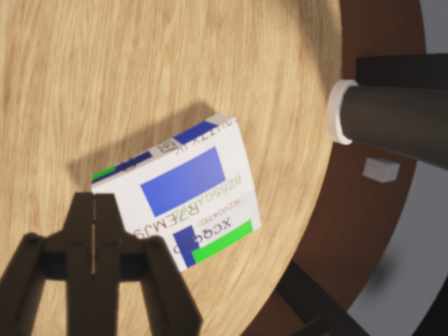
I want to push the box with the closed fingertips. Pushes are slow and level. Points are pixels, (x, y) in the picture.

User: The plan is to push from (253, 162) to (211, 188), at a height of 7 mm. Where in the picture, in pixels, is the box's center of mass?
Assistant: (185, 206)

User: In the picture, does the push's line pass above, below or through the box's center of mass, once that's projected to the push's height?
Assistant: Through it

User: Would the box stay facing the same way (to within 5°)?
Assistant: Yes.
